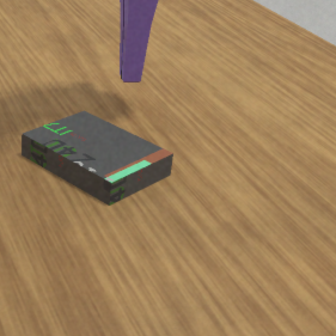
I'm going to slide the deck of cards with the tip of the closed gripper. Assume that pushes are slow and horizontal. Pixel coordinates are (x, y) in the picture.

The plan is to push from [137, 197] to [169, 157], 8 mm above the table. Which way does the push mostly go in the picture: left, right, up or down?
up

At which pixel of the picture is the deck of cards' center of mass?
[95, 154]

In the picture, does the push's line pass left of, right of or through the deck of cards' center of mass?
Right of it

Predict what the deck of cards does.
It slides, and turns counterclockwise by about 15° (seen from above).
